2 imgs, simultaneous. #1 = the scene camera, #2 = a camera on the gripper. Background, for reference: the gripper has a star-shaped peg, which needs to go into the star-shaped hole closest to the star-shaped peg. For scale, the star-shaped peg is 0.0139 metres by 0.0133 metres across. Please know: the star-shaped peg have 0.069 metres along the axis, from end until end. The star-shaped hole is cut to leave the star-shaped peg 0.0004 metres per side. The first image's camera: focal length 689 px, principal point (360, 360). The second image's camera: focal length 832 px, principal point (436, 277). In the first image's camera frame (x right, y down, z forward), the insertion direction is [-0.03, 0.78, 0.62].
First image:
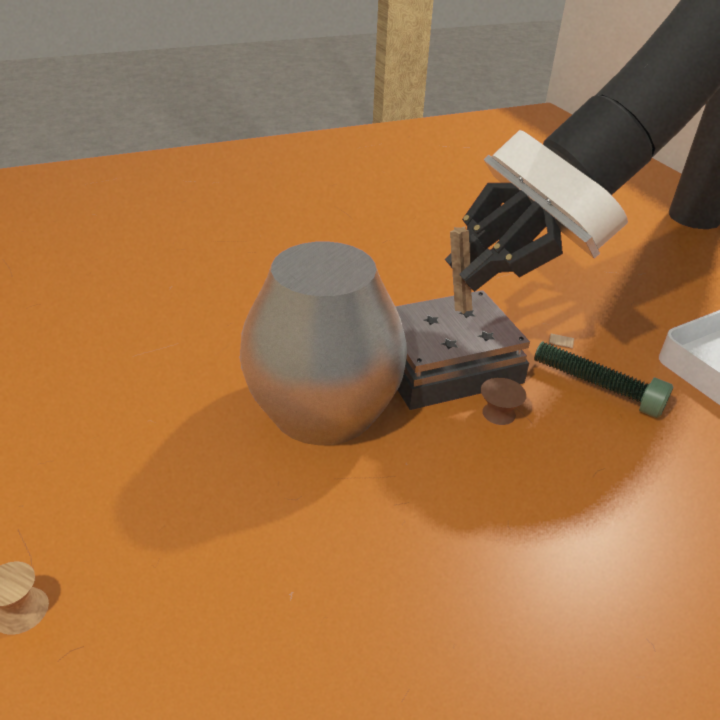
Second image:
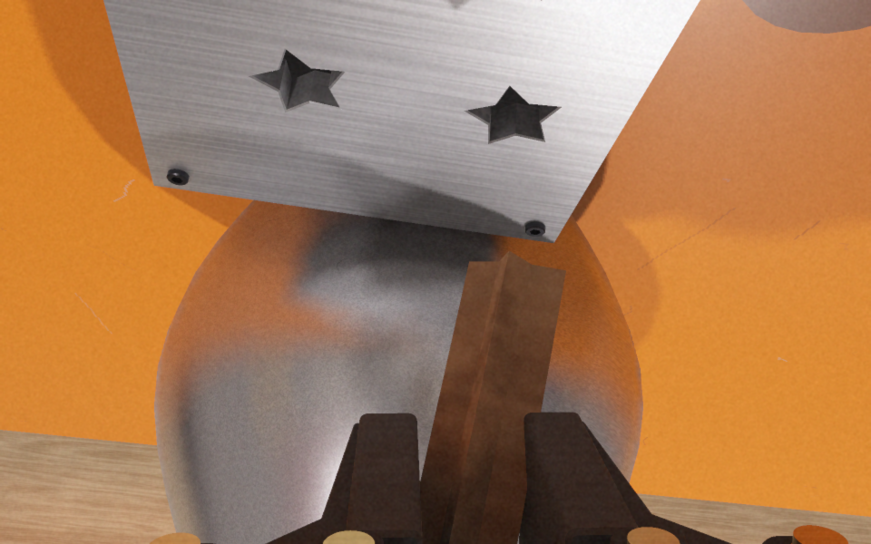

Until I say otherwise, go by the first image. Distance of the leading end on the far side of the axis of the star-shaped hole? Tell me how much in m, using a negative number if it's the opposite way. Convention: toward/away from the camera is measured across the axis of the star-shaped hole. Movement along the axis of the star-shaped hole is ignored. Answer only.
0.0043
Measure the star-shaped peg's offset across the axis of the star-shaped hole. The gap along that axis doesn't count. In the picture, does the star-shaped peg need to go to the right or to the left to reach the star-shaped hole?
It needs to go to the left.
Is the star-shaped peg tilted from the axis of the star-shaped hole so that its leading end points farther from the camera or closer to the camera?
closer
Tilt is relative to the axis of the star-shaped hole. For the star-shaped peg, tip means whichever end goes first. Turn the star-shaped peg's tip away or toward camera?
away
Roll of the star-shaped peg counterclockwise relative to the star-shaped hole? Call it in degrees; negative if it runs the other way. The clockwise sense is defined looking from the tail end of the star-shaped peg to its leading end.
7
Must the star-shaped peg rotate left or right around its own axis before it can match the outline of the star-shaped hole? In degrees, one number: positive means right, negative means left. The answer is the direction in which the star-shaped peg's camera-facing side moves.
-7
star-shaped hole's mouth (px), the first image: (449, 343)
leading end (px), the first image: (463, 309)
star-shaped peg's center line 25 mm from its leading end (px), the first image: (462, 281)
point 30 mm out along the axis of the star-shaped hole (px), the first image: (454, 314)
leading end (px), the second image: (519, 272)
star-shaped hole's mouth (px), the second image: (513, 118)
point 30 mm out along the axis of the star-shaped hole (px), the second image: (507, 277)
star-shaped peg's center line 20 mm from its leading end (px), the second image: (492, 409)
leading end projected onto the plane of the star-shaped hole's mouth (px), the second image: (525, 87)
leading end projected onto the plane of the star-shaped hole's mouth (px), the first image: (458, 341)
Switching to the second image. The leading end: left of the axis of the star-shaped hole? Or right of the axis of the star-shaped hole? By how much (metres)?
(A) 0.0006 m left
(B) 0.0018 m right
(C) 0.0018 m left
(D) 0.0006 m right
B
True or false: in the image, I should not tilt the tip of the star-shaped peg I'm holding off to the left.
False
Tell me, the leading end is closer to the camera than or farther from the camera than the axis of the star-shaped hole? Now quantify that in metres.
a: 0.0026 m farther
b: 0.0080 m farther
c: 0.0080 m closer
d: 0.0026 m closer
c
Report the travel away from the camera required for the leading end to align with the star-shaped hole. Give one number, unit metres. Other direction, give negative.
0.0080
